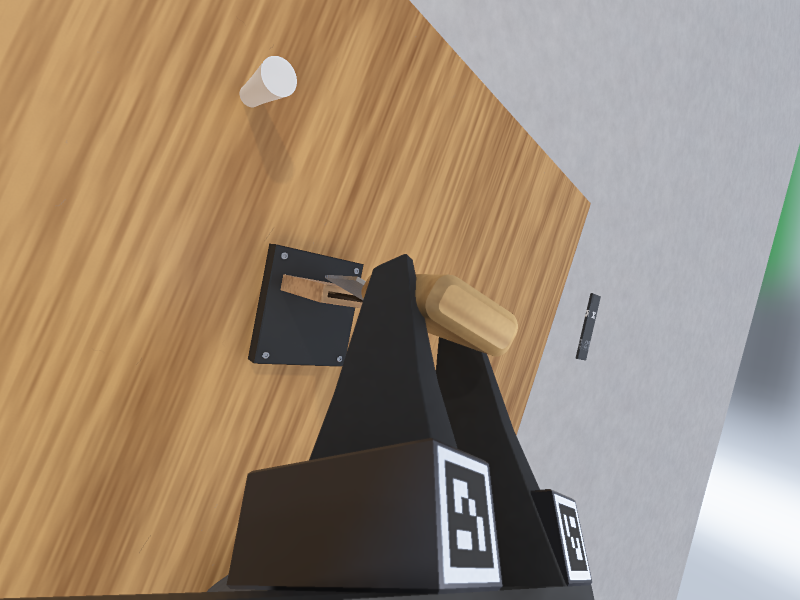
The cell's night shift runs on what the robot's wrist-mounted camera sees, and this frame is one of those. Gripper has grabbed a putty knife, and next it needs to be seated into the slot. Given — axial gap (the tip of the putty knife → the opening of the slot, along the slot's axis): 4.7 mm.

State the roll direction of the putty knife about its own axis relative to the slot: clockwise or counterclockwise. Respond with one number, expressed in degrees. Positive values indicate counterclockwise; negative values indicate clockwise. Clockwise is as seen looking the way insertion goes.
-20
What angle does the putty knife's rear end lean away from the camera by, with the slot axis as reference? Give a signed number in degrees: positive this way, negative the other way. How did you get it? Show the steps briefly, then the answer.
If it were straight, the putty knife would be seen about 32° from end-on
It's seen about 12° from end-on
Its rear end leans 32 - 12 = 20° toward the camera, so its tip points away from the camera
So: -20
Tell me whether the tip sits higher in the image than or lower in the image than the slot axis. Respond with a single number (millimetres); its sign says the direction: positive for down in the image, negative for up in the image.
-3.1
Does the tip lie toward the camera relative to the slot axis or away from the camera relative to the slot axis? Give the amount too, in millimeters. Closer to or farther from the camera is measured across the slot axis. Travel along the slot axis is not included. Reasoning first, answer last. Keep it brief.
Tip at (347, 290), slot at (352, 298)
Gap along the axis ≈ 4.7 mm
Pushed straight in, it lands at (342, 289)
Its miss has a component of 12.5 px toward the camera
Scale that way ≈ 1.67 px/mm
Offset = 12.5 / 1.67 = 7.5 mm
So: toward, 7.5 mm
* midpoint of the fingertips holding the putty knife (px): (427, 292)
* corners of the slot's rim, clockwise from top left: (328, 291), (376, 299), (375, 304), (327, 297)
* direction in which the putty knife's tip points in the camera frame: [-0.33, -0.07, 0.94]
